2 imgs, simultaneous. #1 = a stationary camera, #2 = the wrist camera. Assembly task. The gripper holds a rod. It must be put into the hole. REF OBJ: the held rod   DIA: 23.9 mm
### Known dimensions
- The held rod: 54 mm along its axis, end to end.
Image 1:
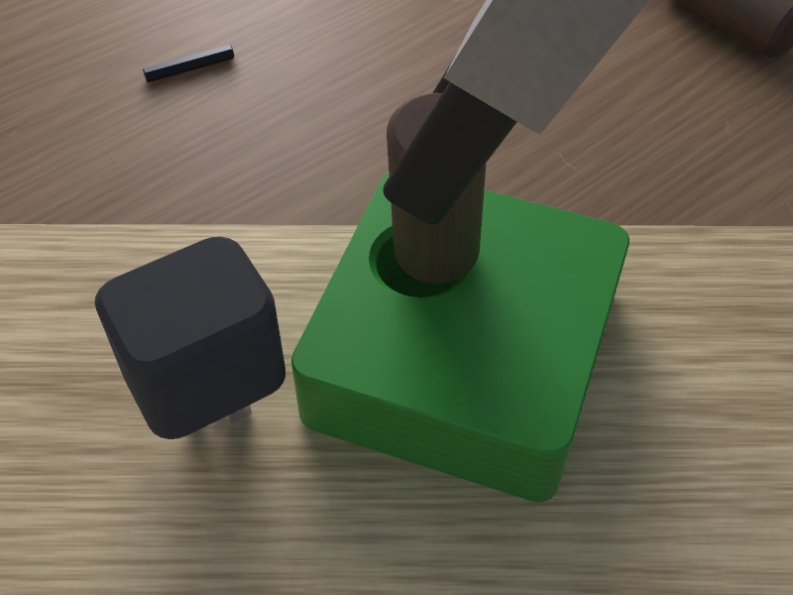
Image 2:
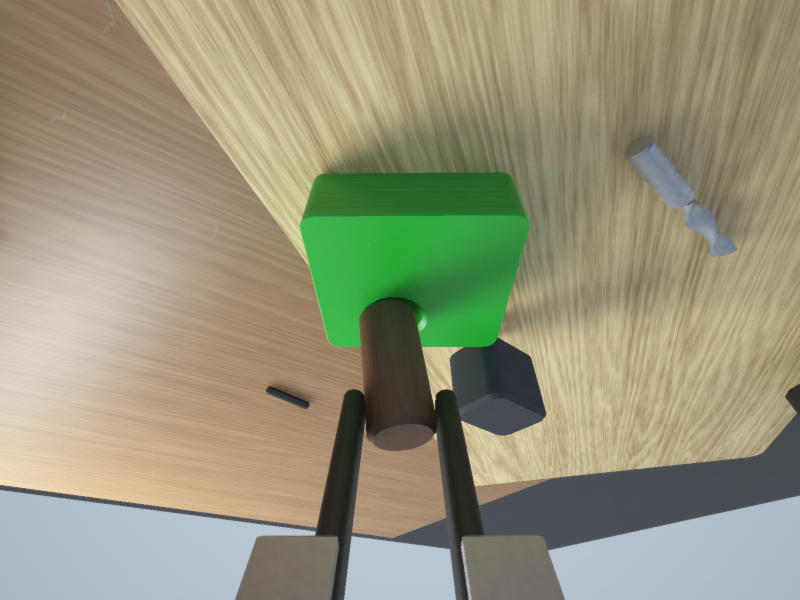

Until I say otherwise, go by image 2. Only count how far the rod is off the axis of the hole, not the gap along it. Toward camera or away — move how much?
3.7 mm away from the camera.
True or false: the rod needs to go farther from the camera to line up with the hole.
True
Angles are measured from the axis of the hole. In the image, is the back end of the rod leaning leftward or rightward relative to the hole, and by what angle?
Rightward, 7°
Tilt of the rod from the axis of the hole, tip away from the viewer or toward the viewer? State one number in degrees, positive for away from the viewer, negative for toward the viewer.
1
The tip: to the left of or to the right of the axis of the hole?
left
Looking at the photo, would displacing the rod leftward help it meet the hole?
No
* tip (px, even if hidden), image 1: (436, 250)
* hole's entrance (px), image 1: (419, 258)
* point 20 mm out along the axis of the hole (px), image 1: (421, 209)
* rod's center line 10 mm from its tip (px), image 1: (436, 230)
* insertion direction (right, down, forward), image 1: [0.00, 0.60, 0.80]
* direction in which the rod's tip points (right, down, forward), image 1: [0.03, 0.50, 0.87]
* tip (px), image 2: (386, 316)
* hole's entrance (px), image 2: (394, 319)
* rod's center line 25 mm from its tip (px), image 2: (393, 365)
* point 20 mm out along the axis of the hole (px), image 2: (393, 357)
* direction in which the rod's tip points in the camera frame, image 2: [-0.12, -0.72, 0.69]
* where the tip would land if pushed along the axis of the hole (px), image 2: (387, 313)
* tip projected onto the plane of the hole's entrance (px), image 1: (436, 253)
